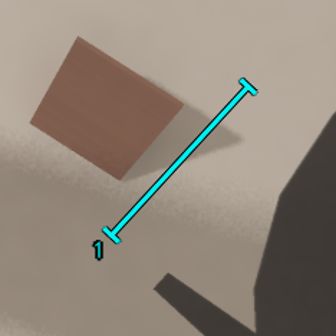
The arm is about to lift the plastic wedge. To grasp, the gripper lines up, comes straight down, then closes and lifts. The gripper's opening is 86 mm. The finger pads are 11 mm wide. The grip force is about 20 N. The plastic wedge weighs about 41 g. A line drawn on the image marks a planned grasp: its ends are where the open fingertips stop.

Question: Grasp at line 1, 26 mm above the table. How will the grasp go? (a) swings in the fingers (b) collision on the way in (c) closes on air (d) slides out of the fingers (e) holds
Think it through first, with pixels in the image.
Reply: Open fingertips: (111, 235) and (248, 86)
Way in: clear.
Between the pads: nothing. They close 9 mm to the side of it.
Answer: c
